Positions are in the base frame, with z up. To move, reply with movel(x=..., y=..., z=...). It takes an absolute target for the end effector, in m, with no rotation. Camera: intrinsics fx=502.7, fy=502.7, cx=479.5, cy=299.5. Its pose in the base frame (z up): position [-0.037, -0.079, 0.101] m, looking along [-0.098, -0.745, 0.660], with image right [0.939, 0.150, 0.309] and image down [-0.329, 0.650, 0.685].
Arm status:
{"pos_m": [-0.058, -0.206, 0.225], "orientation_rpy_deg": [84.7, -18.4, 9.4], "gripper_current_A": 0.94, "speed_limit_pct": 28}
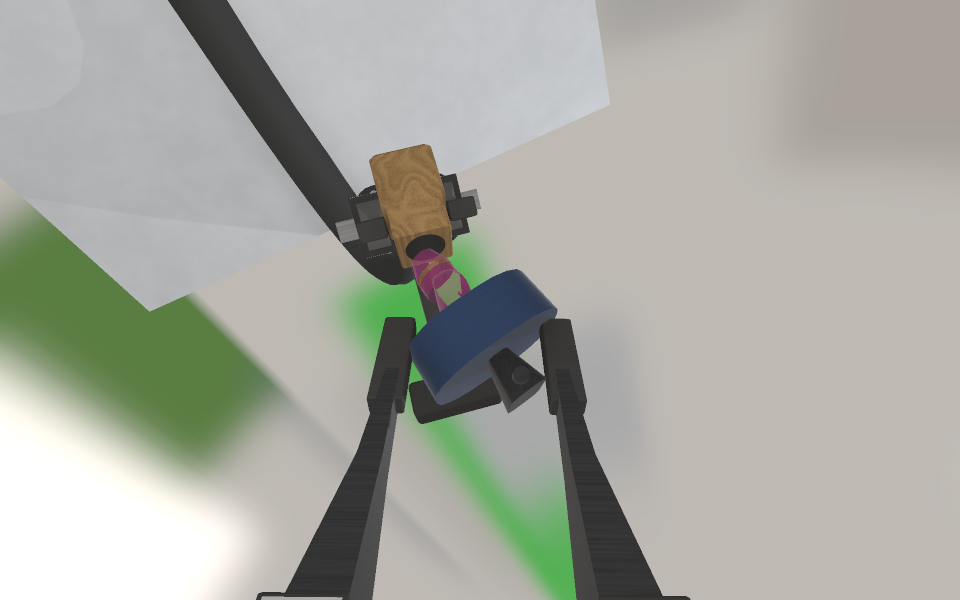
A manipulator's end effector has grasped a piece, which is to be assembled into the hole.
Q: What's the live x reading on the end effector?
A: -0.058 m
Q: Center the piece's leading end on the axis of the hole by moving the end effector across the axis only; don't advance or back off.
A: movel(x=-0.056, y=-0.206, z=0.225)
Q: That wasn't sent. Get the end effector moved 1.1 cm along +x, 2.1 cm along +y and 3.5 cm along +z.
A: movel(x=-0.047, y=-0.185, z=0.260)
